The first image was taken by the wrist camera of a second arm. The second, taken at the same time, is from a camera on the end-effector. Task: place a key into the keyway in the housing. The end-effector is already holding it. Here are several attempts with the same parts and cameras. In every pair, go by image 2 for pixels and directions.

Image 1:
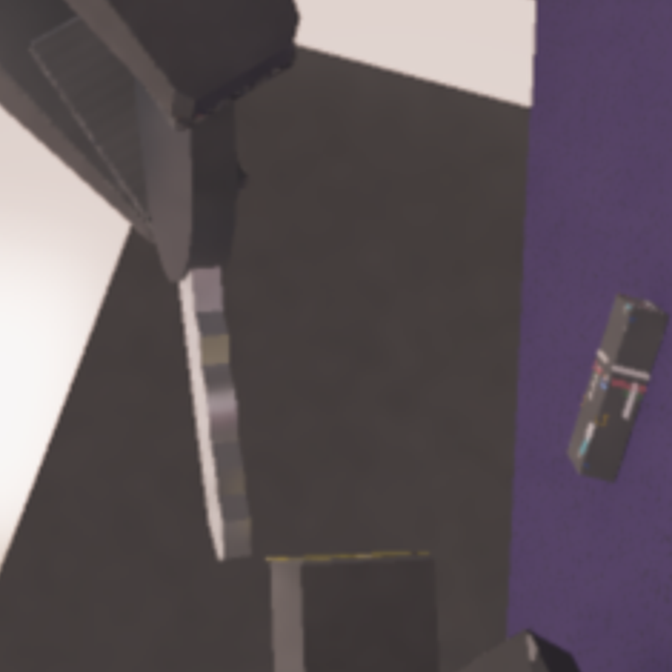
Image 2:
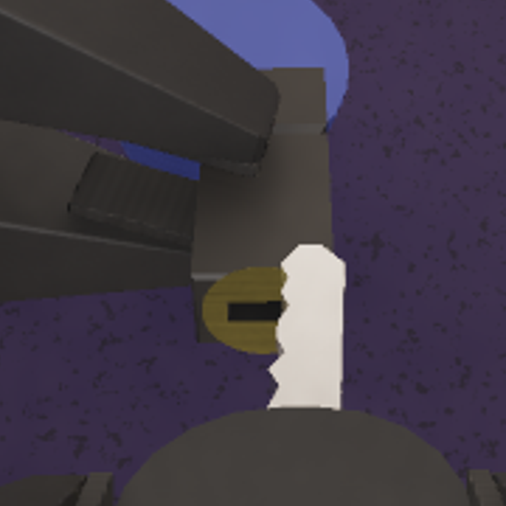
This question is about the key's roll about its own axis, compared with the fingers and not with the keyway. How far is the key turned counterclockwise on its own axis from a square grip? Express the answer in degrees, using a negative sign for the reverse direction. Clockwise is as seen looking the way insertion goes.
4
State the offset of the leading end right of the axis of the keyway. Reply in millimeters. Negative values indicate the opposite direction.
4.8
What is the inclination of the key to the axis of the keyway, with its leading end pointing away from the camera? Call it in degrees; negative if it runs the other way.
6
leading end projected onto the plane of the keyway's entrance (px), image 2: x=310, y=251
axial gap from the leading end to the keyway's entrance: 0.3 mm

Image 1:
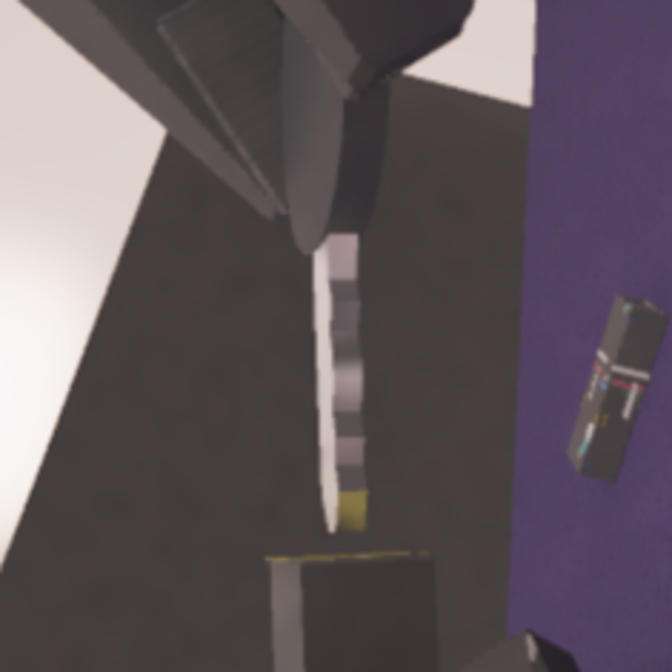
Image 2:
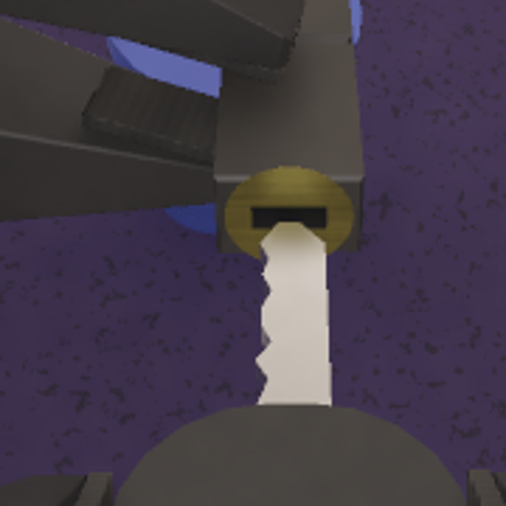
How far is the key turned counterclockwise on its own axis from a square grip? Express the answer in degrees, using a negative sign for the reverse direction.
0
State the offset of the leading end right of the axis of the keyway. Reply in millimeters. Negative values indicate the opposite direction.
0.0
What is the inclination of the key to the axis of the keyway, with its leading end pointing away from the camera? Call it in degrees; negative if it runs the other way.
0
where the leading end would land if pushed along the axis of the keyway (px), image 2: x=289, y=217
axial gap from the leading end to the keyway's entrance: 2.0 mm

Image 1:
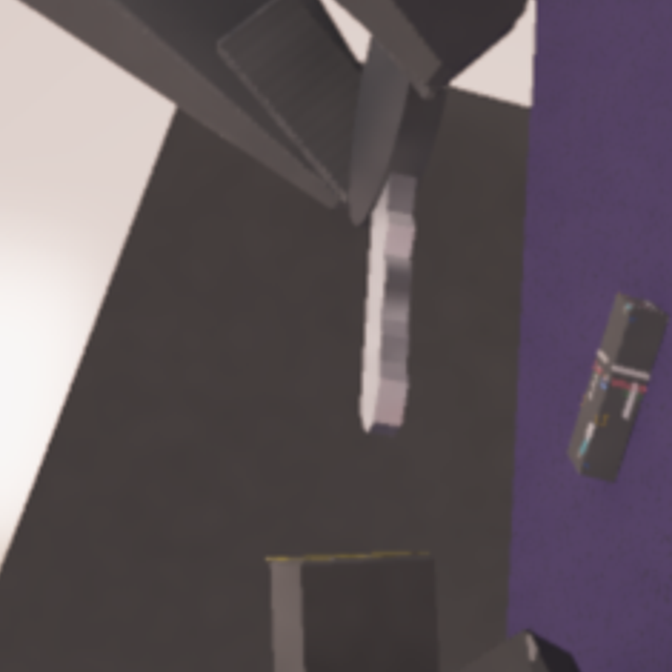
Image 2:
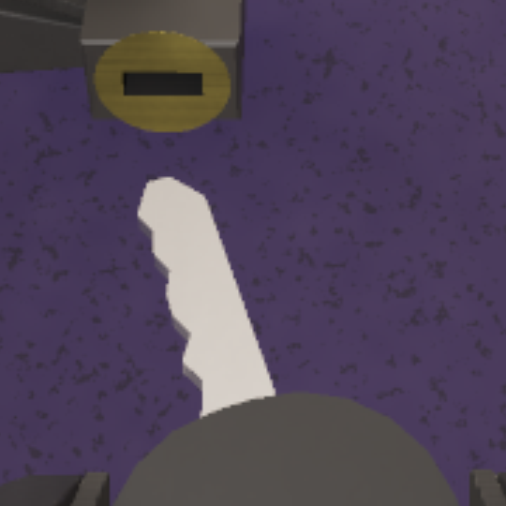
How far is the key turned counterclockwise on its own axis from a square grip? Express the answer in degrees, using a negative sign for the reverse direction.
-2
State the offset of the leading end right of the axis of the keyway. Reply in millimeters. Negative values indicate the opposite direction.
0.7
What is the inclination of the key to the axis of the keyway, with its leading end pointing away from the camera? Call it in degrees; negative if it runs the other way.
-7
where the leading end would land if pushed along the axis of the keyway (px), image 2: x=167, y=109
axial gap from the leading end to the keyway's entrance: 10.1 mm
